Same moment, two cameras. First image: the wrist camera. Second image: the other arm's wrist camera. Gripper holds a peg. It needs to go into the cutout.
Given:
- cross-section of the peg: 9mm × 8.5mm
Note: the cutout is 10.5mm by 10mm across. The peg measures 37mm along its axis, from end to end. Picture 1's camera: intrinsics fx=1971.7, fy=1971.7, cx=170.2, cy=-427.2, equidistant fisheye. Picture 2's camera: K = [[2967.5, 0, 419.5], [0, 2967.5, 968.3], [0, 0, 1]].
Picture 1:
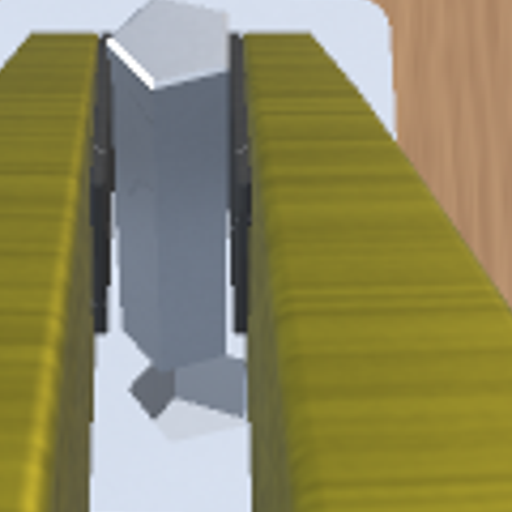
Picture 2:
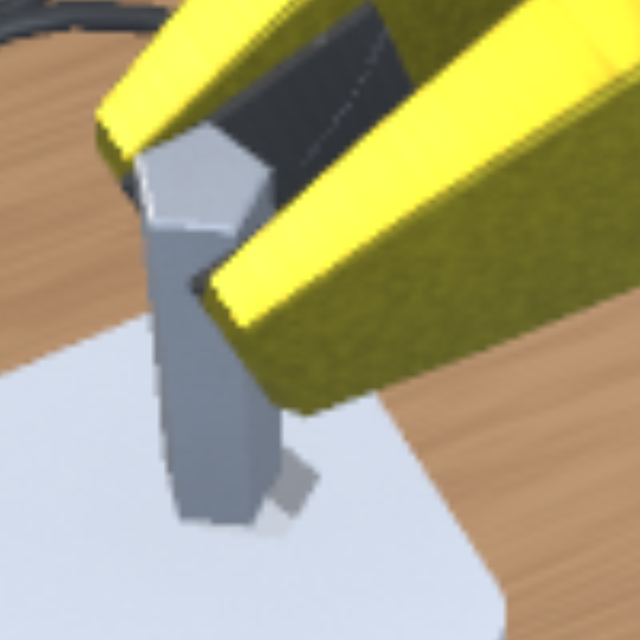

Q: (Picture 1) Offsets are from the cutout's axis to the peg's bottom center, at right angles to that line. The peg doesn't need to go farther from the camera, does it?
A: No, it doesn't.

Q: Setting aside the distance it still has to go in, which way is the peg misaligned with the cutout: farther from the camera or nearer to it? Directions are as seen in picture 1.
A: Farther

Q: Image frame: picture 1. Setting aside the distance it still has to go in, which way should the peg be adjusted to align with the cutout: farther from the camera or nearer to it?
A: Nearer

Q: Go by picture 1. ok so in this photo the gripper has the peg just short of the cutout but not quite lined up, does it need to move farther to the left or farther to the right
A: farther to the right

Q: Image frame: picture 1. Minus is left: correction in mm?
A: 1 mm

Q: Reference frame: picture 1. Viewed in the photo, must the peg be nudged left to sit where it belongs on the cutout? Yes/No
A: No
